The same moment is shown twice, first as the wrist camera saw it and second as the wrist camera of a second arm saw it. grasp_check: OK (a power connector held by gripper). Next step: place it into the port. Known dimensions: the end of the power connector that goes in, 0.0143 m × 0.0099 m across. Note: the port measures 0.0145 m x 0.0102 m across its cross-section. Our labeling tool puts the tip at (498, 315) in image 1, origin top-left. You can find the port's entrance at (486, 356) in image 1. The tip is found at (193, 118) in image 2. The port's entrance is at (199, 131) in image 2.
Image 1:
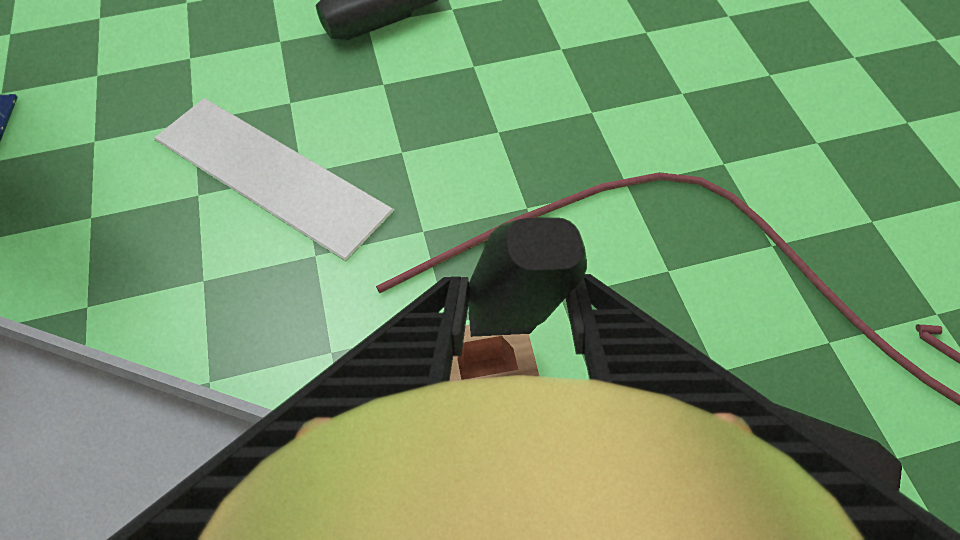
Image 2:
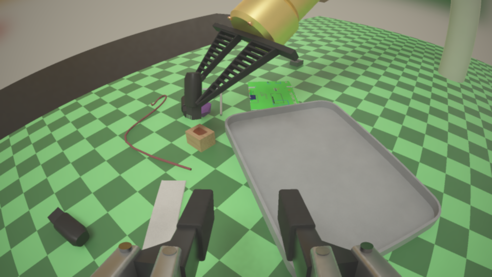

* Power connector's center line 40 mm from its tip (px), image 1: (538, 253)
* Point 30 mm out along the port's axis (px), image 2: (196, 105)
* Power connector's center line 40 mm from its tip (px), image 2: (193, 78)
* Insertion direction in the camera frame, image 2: [0.02, 0.81, 0.58]
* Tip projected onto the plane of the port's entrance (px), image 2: (195, 131)
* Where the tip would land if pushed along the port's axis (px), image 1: (498, 344)
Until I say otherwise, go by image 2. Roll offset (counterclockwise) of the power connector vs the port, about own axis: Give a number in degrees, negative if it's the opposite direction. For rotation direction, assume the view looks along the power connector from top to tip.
-4
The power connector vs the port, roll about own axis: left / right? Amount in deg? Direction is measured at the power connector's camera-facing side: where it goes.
Left, 4°
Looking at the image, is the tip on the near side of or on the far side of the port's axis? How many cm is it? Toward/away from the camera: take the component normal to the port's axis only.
Far side, 0.16 cm
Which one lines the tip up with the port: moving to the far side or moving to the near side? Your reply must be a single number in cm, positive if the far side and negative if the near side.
-0.16
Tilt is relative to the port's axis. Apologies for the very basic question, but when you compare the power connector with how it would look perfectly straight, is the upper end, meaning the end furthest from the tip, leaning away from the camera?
Yes
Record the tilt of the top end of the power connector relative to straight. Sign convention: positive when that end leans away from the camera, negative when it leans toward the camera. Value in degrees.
14°
